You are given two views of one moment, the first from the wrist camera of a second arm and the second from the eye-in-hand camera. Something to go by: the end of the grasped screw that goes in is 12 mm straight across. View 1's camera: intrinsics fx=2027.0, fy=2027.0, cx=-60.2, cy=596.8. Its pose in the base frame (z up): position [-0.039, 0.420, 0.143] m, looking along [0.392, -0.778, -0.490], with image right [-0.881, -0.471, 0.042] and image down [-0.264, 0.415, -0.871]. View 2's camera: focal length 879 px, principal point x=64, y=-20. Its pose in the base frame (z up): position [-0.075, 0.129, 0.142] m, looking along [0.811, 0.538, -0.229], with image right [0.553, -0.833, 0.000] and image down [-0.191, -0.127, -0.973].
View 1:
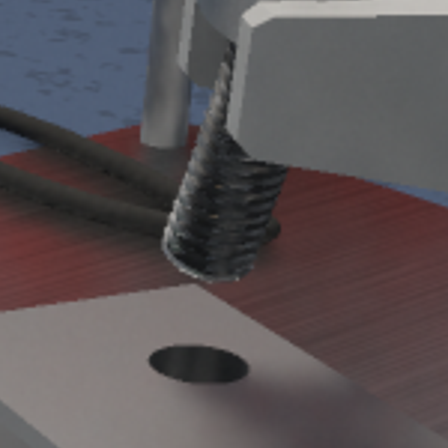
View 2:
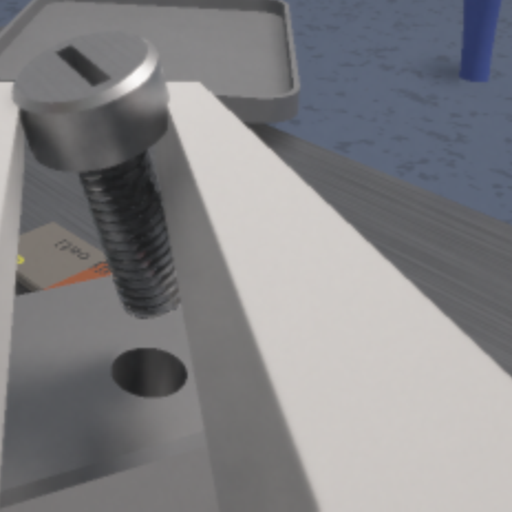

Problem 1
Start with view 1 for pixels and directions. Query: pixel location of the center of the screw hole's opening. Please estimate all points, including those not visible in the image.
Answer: x=199, y=364

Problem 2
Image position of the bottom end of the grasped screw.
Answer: x=206, y=255

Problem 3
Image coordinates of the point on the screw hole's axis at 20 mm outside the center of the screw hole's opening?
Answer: x=216, y=213

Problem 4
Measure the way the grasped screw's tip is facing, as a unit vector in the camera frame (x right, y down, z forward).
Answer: [-0.20, 0.69, 0.69]

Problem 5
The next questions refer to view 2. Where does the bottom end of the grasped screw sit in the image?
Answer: x=154, y=294

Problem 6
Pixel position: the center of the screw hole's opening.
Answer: x=149, y=371

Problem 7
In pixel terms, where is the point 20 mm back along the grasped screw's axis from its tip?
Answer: x=123, y=197

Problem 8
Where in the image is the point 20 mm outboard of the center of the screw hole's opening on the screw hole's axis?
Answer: x=151, y=265

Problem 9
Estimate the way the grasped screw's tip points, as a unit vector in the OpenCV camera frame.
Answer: [0.28, 0.89, 0.35]

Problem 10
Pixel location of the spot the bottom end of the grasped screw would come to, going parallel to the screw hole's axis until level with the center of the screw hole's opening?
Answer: x=152, y=369

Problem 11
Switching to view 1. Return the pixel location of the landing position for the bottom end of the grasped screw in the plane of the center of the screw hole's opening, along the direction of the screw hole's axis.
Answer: x=194, y=362

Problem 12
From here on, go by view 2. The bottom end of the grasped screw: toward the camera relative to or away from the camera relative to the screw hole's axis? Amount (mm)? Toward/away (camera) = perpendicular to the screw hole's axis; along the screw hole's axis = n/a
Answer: away, 1 mm

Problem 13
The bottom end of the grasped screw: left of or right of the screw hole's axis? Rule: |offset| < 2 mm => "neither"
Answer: neither

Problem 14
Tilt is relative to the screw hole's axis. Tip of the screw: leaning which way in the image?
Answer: Right

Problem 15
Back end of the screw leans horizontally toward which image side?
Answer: Left

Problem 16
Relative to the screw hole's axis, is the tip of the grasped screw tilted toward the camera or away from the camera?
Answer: away

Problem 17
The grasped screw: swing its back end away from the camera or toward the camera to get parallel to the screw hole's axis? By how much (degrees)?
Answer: away, 9.9°
